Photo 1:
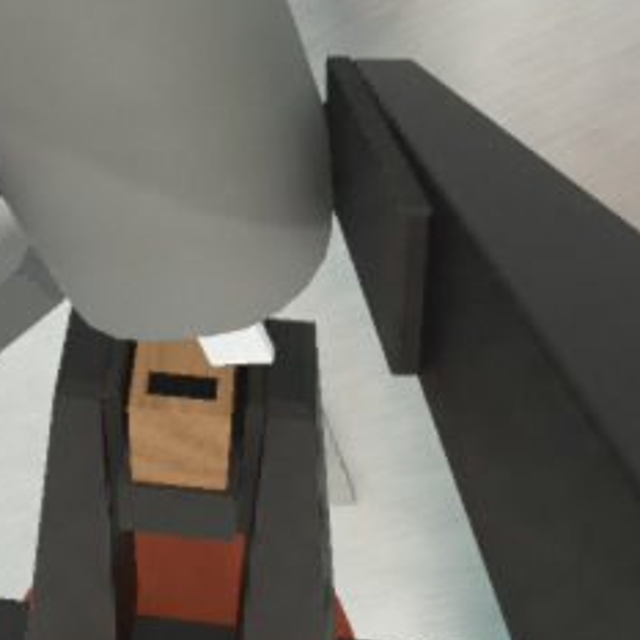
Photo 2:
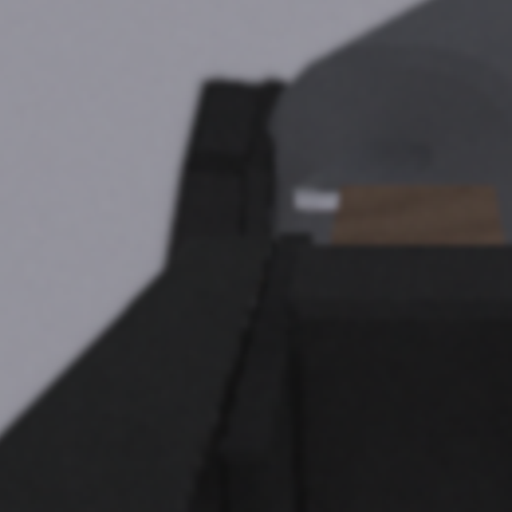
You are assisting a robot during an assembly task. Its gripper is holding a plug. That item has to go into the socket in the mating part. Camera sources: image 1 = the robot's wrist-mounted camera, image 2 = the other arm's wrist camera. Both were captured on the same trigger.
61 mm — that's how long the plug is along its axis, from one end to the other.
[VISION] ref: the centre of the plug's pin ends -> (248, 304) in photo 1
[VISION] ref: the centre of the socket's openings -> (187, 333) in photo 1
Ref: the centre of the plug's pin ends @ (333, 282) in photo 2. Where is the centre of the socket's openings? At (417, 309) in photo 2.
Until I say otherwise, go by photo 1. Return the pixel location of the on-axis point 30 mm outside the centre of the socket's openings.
(191, 155)
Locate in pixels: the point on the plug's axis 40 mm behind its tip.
(117, 26)
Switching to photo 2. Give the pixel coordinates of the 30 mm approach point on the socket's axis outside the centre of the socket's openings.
(417, 189)
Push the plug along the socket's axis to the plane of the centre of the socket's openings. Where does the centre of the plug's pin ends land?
(328, 321)
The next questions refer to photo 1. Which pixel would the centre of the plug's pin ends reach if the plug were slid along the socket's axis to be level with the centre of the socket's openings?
(245, 346)
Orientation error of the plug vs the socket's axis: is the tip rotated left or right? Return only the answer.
right
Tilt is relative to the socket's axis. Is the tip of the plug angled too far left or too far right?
Too far right
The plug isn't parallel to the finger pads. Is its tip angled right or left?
right
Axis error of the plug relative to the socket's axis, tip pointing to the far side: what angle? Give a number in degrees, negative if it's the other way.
-1
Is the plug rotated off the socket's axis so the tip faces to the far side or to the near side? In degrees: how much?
near side, 1°
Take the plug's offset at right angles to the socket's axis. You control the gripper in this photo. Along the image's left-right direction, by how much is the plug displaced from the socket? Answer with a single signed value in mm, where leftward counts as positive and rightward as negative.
-6.4 mm
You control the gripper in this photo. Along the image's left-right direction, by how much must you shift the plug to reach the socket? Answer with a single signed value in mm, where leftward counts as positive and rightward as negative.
+6.4 mm
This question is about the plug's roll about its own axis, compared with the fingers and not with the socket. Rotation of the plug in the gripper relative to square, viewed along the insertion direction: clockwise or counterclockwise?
Clockwise
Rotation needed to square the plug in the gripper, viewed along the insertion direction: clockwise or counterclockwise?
Counterclockwise
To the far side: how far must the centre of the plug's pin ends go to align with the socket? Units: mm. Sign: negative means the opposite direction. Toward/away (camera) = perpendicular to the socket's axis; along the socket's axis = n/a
1.1
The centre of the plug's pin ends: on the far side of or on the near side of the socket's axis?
near side
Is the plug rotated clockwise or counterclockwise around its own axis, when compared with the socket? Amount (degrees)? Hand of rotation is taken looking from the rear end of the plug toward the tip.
clockwise, 2°
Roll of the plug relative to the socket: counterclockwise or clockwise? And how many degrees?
clockwise, 2°
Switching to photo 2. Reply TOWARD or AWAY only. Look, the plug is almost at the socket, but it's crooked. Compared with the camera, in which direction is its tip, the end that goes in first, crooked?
AWAY
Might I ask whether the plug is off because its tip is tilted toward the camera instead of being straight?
No
